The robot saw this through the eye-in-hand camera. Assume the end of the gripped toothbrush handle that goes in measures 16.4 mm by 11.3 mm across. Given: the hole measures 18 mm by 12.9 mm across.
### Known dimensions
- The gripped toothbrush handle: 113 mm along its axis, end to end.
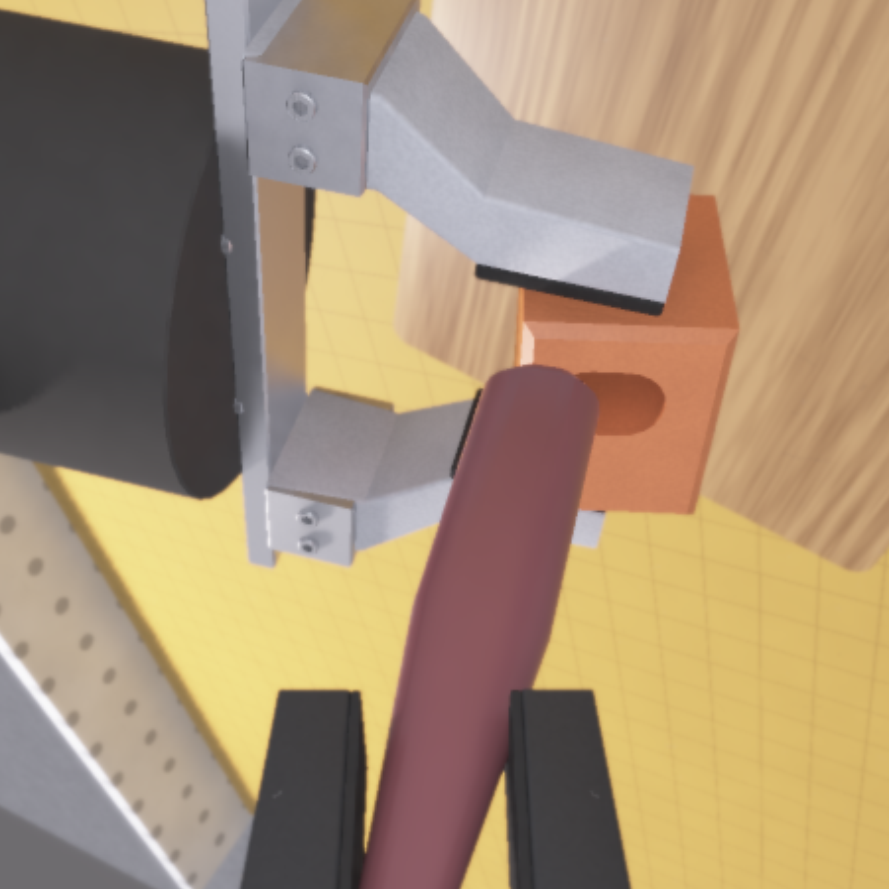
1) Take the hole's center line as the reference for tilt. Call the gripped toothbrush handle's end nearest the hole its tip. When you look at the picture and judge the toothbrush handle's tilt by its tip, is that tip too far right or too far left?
The tip is too far right.

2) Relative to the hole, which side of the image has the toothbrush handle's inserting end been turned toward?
Right

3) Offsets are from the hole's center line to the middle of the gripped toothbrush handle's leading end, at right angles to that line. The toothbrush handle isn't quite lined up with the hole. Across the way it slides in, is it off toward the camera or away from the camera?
toward

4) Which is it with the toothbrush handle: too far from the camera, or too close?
Too close to the camera, 12.9 mm.

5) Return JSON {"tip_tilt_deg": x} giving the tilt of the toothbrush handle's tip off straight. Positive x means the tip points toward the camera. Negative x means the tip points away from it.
{"tip_tilt_deg": -1.8}

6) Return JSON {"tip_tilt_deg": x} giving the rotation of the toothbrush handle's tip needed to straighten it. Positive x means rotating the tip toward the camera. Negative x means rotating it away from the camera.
{"tip_tilt_deg": 1.8}

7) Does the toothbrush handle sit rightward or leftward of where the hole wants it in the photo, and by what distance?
Leftward, 8.7 mm

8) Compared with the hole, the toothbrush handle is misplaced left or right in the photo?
Left
